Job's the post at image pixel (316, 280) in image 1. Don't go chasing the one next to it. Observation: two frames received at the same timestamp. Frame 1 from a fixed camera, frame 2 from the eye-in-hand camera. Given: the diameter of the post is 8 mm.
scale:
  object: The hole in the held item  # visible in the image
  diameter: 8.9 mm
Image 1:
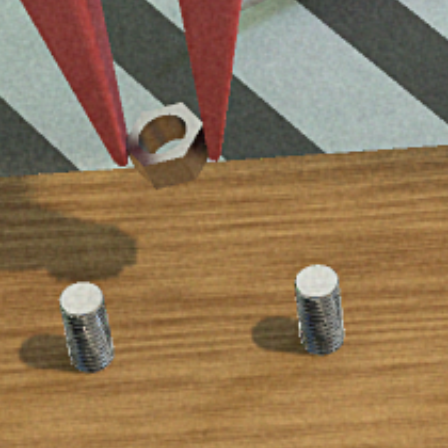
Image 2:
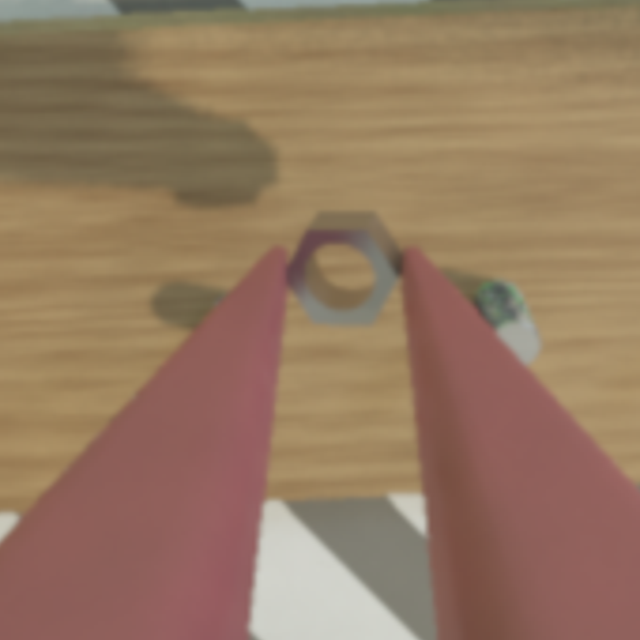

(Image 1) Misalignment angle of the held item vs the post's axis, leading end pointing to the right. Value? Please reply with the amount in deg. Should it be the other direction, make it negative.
13

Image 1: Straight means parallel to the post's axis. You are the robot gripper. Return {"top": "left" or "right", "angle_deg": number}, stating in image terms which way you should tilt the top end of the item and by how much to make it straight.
{"top": "right", "angle_deg": 13}

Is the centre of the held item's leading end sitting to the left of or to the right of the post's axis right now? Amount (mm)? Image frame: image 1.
Left, 21.7 mm

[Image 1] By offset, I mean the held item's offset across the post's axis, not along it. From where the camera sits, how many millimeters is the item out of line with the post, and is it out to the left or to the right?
21.7 mm, to the left

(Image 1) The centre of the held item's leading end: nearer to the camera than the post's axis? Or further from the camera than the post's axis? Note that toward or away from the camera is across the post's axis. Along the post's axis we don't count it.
Further

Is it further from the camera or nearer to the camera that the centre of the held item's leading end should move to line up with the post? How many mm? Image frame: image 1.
Nearer, 21.5 mm
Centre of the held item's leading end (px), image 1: (175, 158)
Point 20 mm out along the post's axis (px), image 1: (308, 205)
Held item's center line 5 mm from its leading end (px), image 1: (165, 140)
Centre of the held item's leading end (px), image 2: (350, 257)
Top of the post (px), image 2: (514, 346)
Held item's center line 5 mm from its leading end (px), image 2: (342, 272)
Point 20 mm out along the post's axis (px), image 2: (539, 411)
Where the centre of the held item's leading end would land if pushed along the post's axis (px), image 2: (347, 225)
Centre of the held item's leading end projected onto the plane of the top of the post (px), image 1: (182, 206)
